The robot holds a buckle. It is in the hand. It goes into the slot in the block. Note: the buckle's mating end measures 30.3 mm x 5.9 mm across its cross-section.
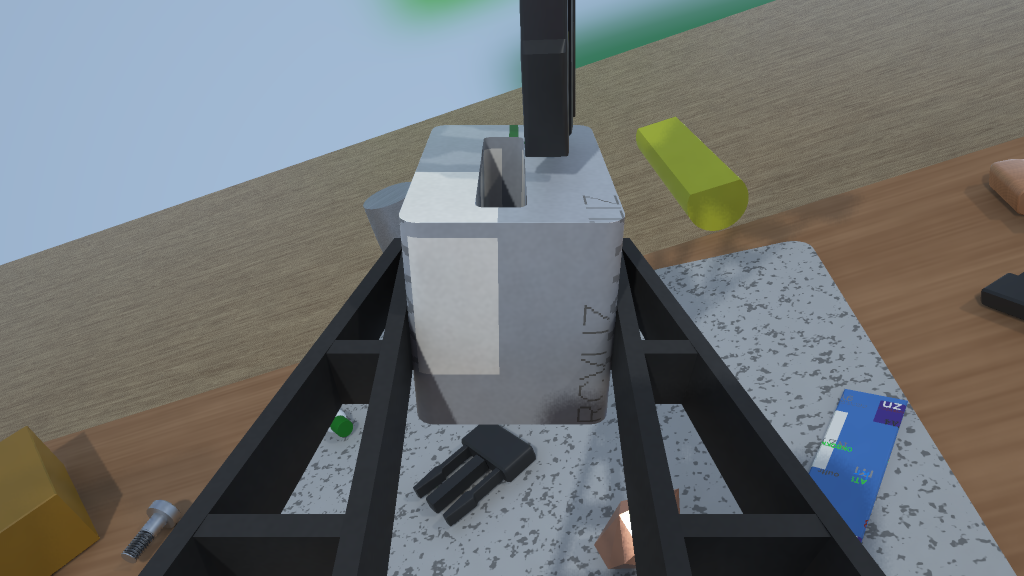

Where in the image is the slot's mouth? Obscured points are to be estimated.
(502, 167)
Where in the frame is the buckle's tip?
(553, 132)
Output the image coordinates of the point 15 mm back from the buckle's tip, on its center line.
(551, 27)
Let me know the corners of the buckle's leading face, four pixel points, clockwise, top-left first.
(541, 114), (575, 113), (568, 156), (524, 157)
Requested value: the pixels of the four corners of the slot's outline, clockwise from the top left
(483, 137), (523, 137), (527, 207), (474, 207)
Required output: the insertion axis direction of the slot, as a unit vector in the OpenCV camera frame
[0.00, 0.87, 0.49]
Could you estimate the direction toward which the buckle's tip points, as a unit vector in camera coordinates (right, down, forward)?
[0.05, 0.89, 0.45]
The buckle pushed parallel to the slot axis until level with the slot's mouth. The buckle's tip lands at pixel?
(552, 152)
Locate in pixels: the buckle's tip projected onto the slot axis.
(502, 146)
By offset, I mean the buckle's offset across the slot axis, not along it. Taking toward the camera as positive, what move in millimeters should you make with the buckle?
7.1 mm
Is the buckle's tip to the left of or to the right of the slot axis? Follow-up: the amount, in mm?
Right, 7.5 mm
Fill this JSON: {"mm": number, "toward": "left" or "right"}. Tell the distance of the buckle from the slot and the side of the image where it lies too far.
{"mm": 7.5, "toward": "right"}
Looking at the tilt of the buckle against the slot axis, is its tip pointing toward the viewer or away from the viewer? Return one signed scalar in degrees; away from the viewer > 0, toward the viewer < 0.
-2
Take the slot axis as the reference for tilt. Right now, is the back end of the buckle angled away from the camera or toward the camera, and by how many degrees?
Away from the camera, 2 degrees
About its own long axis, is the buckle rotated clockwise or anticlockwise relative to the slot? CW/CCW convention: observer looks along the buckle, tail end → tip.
Clockwise
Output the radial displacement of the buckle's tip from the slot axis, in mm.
10.4 mm
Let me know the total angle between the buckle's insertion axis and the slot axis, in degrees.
4 deg
